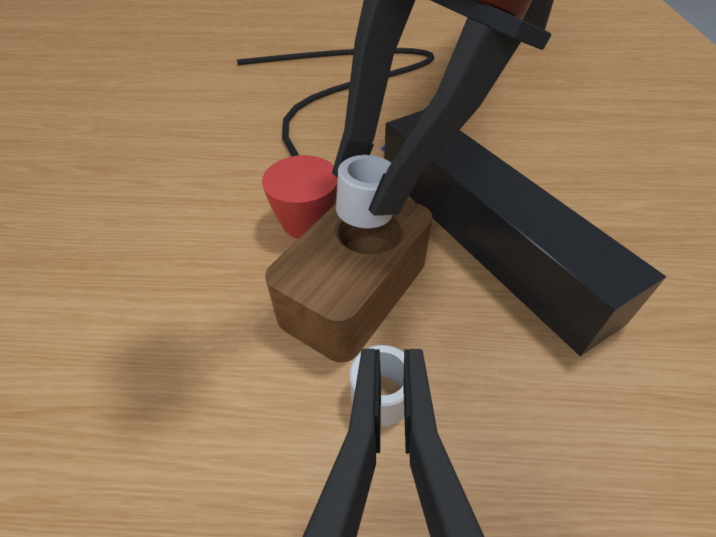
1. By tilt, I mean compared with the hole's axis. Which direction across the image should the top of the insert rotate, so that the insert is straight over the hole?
Left
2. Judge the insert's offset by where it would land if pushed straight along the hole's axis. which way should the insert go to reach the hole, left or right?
right
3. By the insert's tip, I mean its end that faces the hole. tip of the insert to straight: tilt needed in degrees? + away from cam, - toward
+3.3°
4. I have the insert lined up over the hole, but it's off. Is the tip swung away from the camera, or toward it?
Toward the camera.
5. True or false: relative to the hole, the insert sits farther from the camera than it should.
True
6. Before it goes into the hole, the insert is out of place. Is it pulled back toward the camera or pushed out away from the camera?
Pushed out
